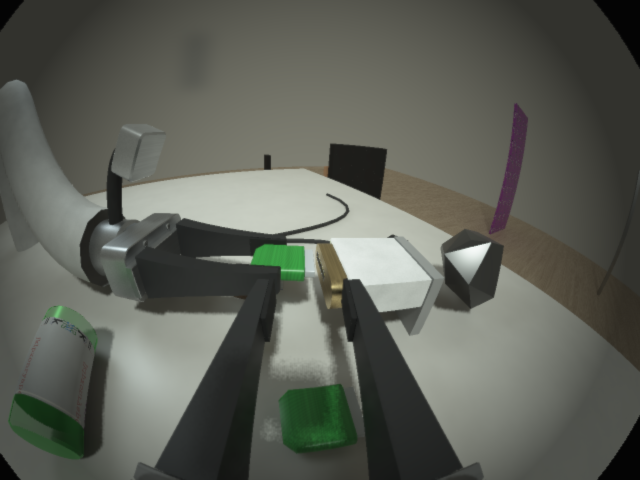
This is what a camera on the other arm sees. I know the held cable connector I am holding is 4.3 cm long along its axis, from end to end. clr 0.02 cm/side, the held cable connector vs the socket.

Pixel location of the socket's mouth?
(320, 264)

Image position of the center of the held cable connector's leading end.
(313, 262)

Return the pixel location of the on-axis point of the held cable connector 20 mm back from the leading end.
(285, 261)

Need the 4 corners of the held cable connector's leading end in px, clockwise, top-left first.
(312, 249), (314, 271), (314, 278), (312, 255)

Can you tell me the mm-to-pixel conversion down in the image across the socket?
1.4

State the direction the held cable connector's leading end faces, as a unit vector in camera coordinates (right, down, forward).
[1.00, 0.04, 0.05]

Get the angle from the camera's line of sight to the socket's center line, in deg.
79

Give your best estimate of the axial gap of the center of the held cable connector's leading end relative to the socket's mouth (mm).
5

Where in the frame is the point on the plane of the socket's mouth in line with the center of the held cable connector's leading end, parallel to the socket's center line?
(320, 262)

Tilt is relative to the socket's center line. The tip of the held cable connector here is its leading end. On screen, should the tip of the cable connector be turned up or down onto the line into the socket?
up

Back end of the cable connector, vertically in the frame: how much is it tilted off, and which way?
3°, up

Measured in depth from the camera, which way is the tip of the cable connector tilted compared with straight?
Toward the camera

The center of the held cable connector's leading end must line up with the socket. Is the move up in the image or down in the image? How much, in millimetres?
2 mm down

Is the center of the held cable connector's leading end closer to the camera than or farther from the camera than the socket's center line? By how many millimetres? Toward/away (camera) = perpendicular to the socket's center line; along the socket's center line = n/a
Can't tell exactly from this view: somewhere between 7 mm closer and 10 mm farther. A closer look or another angle would help.
